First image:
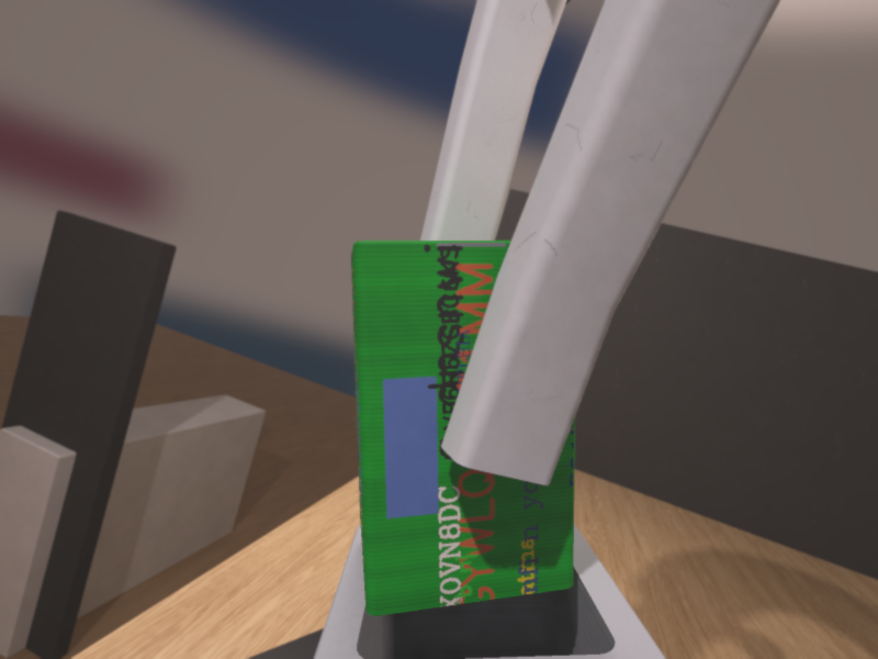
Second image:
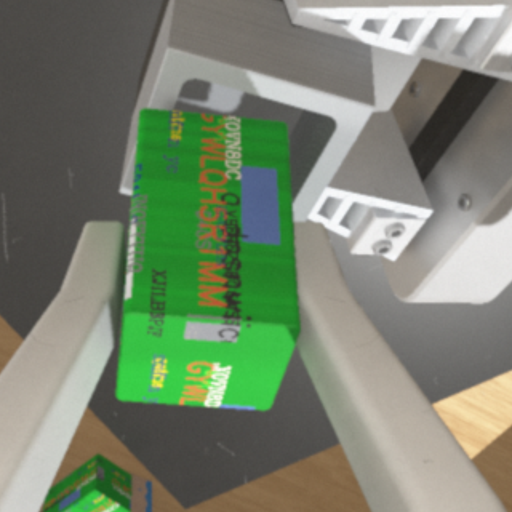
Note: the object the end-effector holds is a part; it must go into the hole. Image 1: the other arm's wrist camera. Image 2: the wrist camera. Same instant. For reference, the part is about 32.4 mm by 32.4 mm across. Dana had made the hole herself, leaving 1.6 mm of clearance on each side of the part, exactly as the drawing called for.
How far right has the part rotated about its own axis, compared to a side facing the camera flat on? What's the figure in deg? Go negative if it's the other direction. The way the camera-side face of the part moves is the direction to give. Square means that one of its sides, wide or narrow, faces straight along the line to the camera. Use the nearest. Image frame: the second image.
7
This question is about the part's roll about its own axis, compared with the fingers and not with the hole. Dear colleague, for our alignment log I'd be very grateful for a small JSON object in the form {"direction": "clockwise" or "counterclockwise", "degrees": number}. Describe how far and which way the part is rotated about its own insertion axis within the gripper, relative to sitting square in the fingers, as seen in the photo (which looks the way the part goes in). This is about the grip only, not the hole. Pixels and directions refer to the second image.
{"direction": "clockwise", "degrees": 7}
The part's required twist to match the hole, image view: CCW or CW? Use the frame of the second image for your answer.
CW
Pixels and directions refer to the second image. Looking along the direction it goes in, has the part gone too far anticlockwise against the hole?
Yes
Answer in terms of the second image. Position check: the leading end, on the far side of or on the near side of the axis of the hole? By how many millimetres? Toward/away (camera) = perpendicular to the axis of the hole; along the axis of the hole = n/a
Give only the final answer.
Far side, 2 mm
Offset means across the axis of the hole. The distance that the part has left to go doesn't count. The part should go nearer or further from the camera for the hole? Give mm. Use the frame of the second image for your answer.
Nearer, 2 mm.
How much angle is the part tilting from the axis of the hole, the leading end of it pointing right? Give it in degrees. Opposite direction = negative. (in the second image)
-3
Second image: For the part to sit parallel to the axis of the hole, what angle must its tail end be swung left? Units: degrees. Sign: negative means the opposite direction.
3
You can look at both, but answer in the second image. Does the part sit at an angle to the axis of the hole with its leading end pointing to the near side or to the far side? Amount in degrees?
Near side, 1°
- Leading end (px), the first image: x=452, y=545
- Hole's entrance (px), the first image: x=475, y=582
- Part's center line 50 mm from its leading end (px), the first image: x=448, y=268
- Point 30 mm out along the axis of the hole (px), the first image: x=473, y=405
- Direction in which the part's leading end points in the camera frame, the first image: [0.02, 0.99, 0.10]
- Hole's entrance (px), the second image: x=238, y=153
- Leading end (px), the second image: x=205, y=165
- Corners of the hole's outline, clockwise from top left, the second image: x=185, y=75, x=341, y=119, x=283, y=219, x=145, y=184
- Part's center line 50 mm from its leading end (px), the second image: x=203, y=351
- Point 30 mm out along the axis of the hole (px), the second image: x=232, y=254
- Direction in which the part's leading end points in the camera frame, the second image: [0.01, -0.80, 0.60]
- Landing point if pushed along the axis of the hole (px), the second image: x=206, y=156
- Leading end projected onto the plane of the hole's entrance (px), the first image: x=452, y=562
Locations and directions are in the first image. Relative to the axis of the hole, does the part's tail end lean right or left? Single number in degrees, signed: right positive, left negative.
0
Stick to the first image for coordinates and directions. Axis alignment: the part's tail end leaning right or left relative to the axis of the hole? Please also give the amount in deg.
0°
